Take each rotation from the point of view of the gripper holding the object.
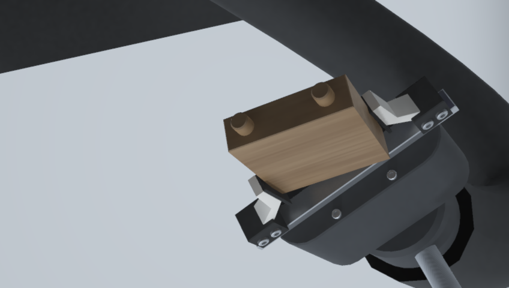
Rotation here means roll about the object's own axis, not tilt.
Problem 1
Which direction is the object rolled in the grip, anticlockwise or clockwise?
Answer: anticlockwise
